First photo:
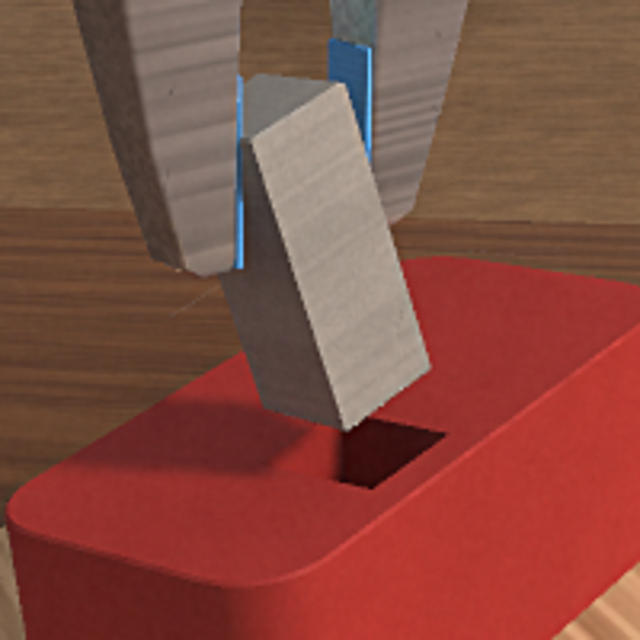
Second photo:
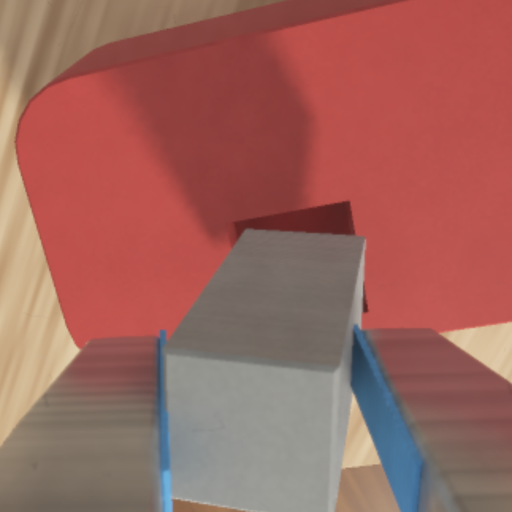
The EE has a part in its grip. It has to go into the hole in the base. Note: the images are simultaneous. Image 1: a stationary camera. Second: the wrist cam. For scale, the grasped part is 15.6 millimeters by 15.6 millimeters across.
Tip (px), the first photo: (347, 391)
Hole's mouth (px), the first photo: (355, 448)
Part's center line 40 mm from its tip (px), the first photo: (256, 108)
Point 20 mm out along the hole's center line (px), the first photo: (339, 304)
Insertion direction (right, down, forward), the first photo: [0.12, 0.91, 0.40]
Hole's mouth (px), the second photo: (297, 268)
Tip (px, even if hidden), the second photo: (303, 286)
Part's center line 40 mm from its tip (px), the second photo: (247, 436)
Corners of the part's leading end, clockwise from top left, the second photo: (249, 231), (362, 238), (357, 342), (248, 332)
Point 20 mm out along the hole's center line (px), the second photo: (306, 332)
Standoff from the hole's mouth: 7.9 mm
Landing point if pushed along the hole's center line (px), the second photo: (299, 264)
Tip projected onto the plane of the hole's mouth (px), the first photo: (353, 446)

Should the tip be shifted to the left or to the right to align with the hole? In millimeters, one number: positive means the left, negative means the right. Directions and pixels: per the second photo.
0.4

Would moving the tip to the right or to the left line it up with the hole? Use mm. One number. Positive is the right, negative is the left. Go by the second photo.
-0.4

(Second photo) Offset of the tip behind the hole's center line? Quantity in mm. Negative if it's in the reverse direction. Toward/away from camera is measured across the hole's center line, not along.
-0.5

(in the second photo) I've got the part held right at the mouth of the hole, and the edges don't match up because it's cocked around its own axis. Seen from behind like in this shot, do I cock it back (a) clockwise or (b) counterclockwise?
b

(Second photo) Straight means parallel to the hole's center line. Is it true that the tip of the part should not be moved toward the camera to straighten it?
No

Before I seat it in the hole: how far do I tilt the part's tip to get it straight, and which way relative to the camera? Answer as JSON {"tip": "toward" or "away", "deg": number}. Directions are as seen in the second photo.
{"tip": "toward", "deg": 5.6}
